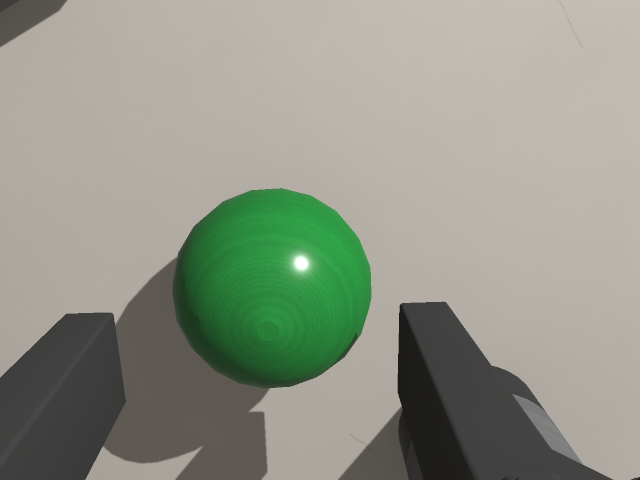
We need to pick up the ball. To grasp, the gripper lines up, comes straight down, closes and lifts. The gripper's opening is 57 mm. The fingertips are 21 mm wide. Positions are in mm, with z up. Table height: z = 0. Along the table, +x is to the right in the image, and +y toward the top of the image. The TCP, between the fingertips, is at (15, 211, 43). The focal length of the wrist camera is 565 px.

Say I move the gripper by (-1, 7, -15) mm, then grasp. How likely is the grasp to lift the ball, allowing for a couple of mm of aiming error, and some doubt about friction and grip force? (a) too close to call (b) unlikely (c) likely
c

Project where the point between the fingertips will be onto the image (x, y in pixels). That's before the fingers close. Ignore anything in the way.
(258, 296)

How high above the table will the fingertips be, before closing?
28 mm
